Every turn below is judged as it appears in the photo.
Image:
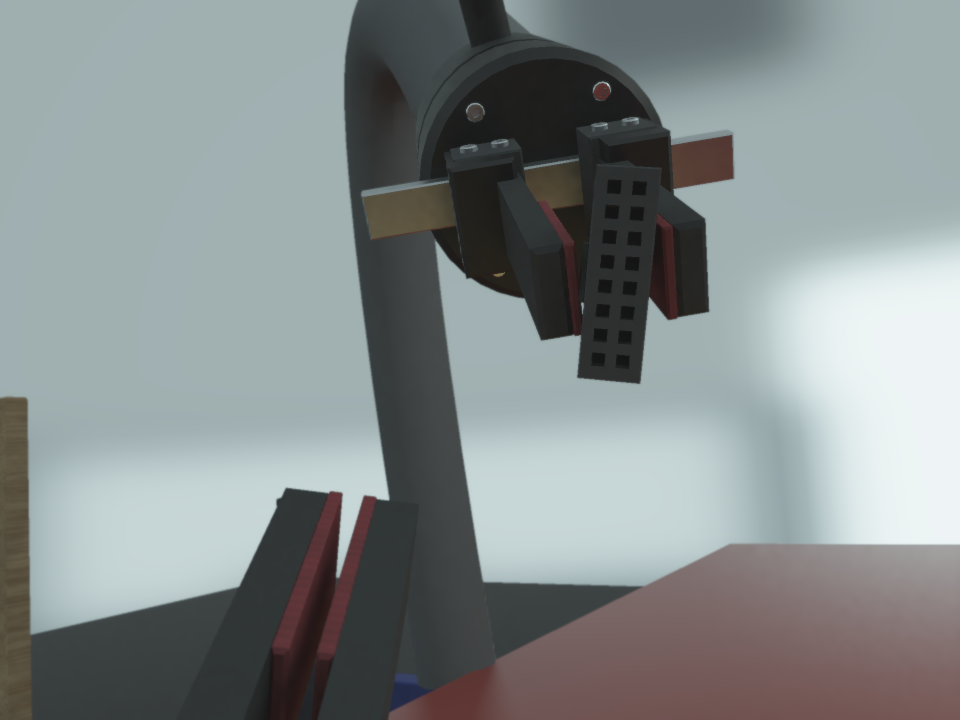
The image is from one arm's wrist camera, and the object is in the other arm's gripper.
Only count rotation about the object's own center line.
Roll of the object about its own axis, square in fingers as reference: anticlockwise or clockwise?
clockwise
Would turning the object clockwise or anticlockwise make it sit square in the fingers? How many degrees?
14.1° anticlockwise
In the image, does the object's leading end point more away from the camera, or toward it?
toward
